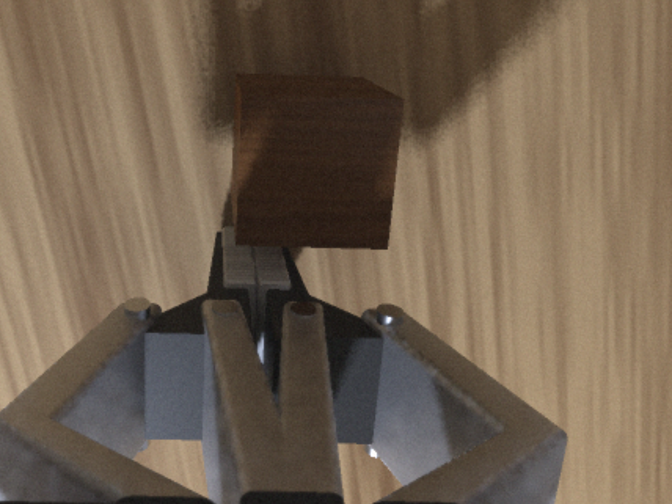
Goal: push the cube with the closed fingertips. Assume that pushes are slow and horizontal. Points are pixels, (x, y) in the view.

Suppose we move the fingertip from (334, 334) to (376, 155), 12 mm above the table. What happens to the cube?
It slides, and turns counterclockwise by about 50° (seen from above).
